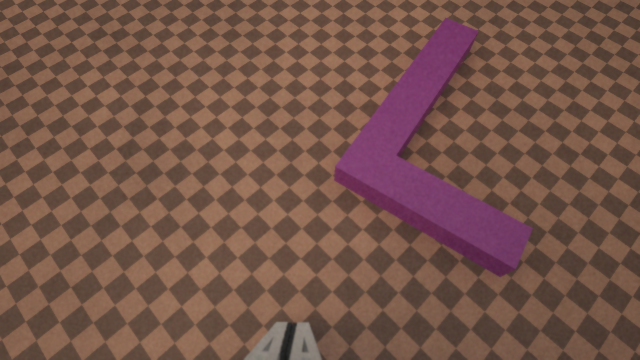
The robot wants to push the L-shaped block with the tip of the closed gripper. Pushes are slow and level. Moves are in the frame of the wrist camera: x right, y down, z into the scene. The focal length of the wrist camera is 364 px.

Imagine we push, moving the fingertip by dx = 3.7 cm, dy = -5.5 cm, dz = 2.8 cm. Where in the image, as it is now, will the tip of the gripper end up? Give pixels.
[389, 169]

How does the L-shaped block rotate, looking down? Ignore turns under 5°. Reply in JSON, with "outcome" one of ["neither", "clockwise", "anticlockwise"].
{"outcome": "neither"}
